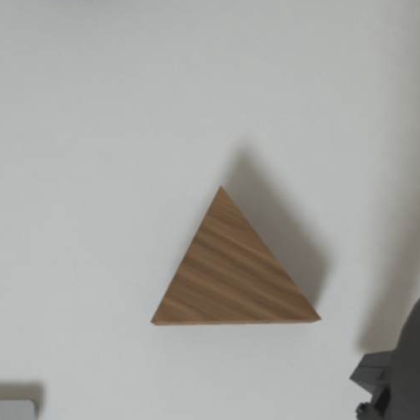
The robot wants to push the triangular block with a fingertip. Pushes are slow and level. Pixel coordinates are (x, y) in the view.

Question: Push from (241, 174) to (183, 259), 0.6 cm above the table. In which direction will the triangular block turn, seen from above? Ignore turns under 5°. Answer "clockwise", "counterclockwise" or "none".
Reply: counterclockwise
